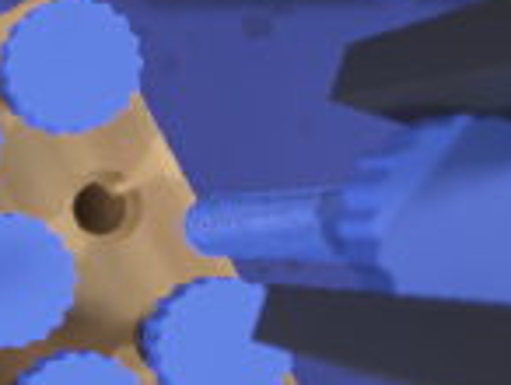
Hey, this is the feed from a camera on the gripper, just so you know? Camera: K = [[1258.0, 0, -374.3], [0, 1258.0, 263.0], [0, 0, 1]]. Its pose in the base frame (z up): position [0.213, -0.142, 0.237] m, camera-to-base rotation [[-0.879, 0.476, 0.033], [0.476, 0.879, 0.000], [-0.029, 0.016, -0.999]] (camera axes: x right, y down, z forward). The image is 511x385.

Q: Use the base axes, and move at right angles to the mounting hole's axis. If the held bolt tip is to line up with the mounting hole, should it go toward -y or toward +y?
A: -y
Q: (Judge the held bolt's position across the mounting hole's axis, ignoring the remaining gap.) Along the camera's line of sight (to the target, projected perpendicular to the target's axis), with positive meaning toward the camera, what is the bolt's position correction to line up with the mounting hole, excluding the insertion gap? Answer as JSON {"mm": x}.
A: {"mm": 1.1}
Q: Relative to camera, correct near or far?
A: Near
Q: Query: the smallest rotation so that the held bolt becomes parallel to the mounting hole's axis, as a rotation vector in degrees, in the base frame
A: [2, 2, 0]
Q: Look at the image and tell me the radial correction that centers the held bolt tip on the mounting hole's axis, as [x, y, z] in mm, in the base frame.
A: [-0.4, -3.4, 0.0]
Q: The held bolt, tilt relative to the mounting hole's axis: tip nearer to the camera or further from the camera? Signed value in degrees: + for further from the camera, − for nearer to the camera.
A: -2
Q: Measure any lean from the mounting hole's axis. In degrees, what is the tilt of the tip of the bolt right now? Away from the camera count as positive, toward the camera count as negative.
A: -2°
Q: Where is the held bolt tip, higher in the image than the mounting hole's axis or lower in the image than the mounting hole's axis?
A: lower
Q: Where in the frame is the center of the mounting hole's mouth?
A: (103, 208)
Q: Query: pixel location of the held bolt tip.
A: (212, 225)
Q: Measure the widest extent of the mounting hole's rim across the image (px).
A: 55
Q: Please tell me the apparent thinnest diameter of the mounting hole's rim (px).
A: 54
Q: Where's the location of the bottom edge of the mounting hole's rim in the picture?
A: (104, 235)
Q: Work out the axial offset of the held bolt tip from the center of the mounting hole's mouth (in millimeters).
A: 35.8
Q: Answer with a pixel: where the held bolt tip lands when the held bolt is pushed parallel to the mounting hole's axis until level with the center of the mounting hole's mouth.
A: (111, 228)
